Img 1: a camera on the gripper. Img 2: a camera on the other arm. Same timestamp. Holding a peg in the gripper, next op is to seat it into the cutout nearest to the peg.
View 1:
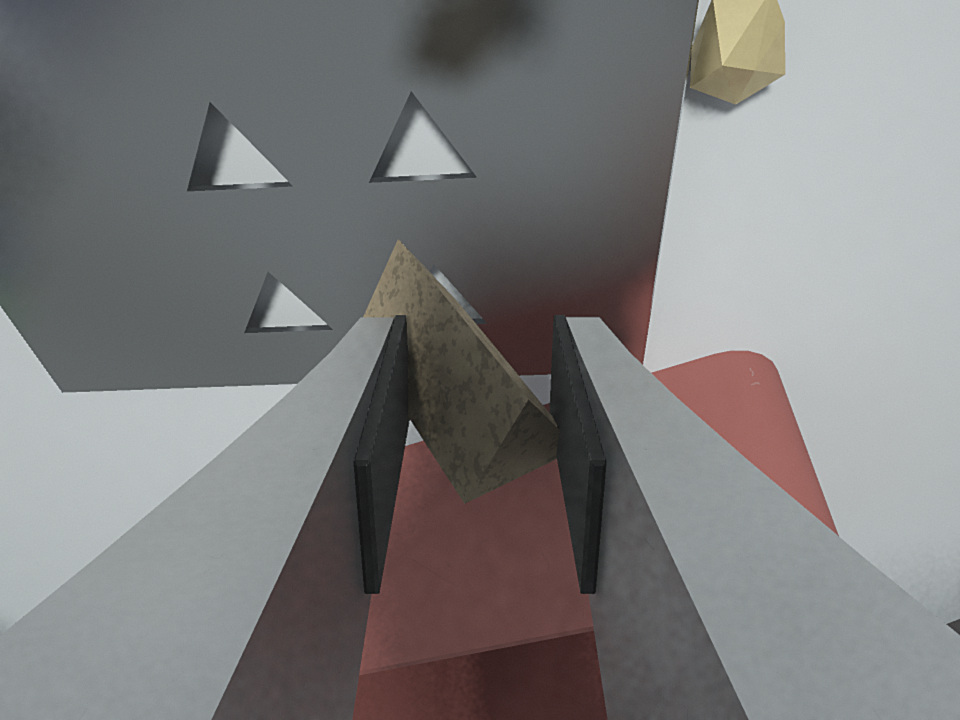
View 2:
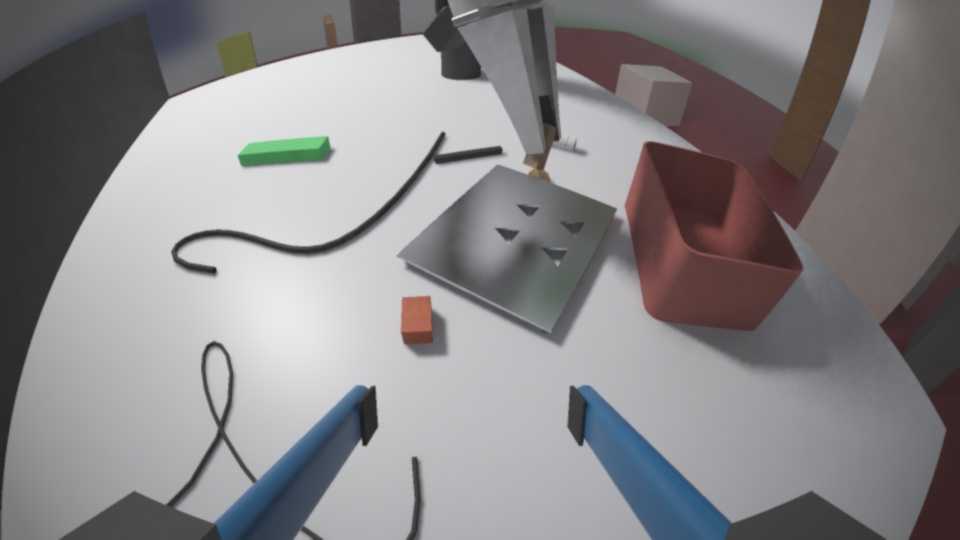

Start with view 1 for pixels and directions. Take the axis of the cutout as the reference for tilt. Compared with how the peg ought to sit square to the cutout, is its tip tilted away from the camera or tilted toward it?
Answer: Away from the camera
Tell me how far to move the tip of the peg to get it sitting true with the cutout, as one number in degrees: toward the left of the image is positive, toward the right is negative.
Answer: -29°
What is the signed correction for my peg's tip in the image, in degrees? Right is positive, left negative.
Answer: 29°
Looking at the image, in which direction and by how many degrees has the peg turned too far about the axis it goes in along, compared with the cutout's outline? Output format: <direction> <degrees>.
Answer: clockwise 3
